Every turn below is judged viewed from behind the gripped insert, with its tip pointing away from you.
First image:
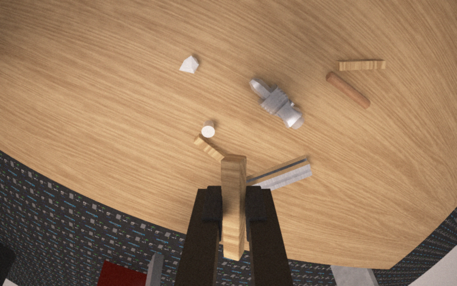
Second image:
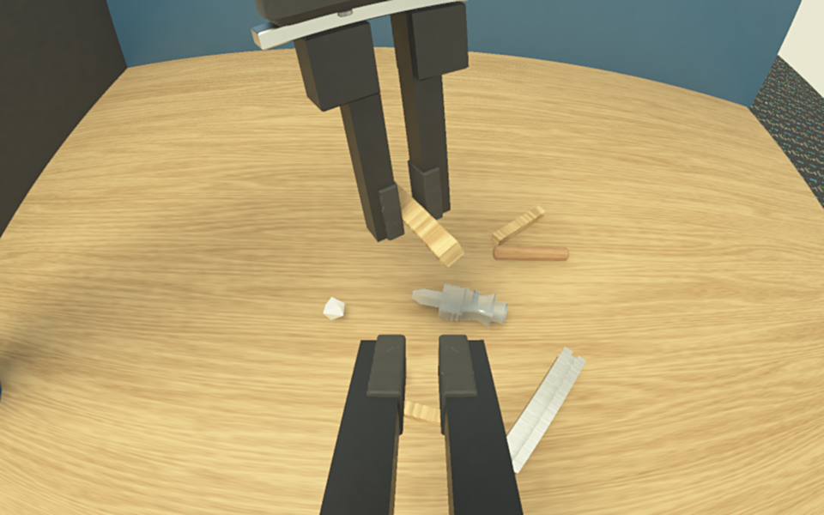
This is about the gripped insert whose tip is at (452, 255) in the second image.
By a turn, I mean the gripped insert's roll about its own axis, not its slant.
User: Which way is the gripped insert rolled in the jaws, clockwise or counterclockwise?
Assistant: Clockwise
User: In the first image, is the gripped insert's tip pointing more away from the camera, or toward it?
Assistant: Away
